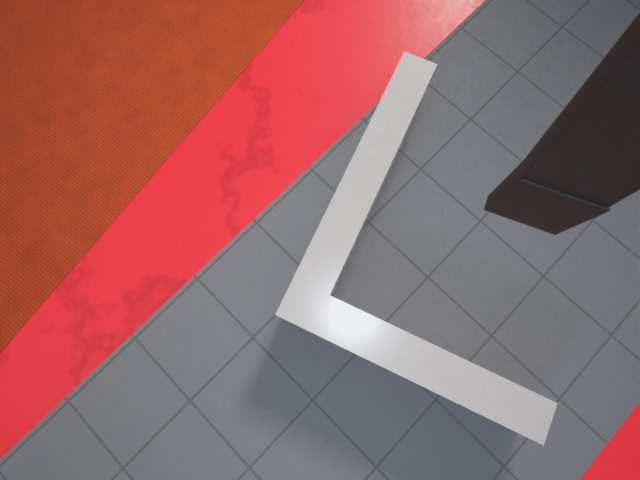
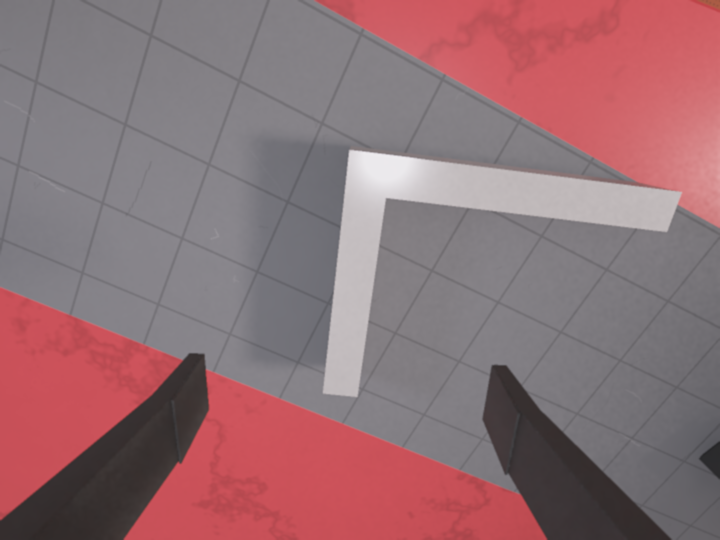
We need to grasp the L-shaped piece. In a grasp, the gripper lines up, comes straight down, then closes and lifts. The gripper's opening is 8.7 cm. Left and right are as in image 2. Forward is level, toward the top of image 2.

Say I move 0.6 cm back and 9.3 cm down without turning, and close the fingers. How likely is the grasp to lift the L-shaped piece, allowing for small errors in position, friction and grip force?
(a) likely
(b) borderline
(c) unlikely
b

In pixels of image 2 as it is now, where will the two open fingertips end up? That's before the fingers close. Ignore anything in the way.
[268, 287] and [434, 294]

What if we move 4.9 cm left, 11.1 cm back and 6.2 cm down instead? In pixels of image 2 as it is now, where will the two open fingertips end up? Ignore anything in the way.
[179, 490] and [341, 495]

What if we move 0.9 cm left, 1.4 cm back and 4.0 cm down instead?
[223, 353] and [434, 362]
